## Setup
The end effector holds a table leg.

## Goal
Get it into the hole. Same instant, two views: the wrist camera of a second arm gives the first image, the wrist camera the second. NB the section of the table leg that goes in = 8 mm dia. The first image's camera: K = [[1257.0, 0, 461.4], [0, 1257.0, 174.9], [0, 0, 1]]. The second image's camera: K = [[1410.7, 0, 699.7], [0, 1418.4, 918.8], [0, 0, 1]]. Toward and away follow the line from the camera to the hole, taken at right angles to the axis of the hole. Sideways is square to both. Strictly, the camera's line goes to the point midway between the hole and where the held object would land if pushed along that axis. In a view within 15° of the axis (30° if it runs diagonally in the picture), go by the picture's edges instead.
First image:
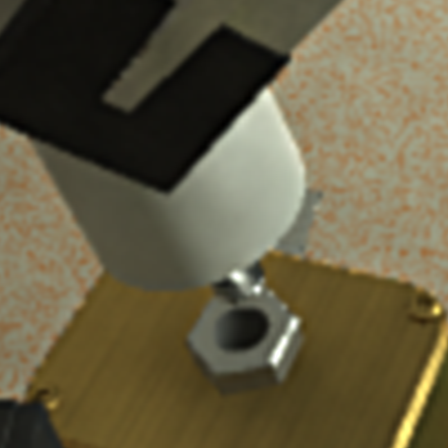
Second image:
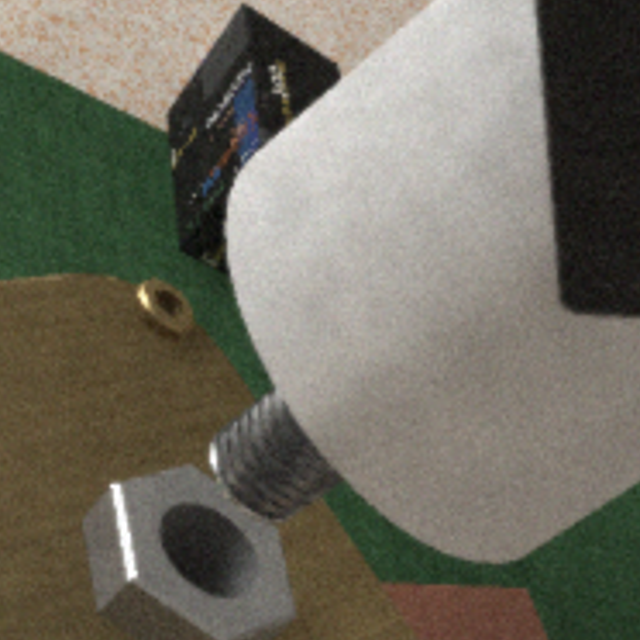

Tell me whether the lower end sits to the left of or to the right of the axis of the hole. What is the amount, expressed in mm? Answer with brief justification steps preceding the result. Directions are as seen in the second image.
Lower end at (251, 477), hole at (210, 550)
Gap along the axis ≈ 9.5 mm
Pushed straight in, it lands at (188, 543)
Its miss has a component of 20.6 px to the left
Scale that way ≈ 13.51 px/mm
Offset = 20.6 / 13.51 = 1.5 mm
=> 1.5 mm left
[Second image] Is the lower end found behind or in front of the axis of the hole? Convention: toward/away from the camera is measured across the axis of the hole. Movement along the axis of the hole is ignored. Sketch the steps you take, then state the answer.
The second image: lower end at (251, 477), hole at (210, 550)
The first image: lower end at (239, 283), hole at (241, 328)
Let g be the gap along the axis, d the offset away from the second image's camera, and s the offset to the right in the second image
s ≈ -1.5 mm
In the second image it looks 6.2 mm out along the axis: 0.73 g + 0.69 d + 0.01 s = 6.2
In the first image it looks 6.4 mm out along the axis: 0.63 g - 0.73 d + 0.28 s = 6.4
Solving: g = 9.6 mm, d = -1.1 mm
=> In front
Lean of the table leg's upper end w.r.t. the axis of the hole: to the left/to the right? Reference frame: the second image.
Right
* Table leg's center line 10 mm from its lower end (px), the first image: (217, 240)
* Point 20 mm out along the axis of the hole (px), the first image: (213, 243)
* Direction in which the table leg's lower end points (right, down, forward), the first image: [0.19, 0.67, 0.72]
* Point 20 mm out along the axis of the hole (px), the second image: (349, 406)
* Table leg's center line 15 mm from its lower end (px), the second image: (382, 380)
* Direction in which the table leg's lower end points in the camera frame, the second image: [-0.79, 0.29, 0.54]
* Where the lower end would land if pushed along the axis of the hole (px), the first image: (251, 322)
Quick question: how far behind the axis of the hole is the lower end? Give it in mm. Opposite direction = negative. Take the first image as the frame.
0.5
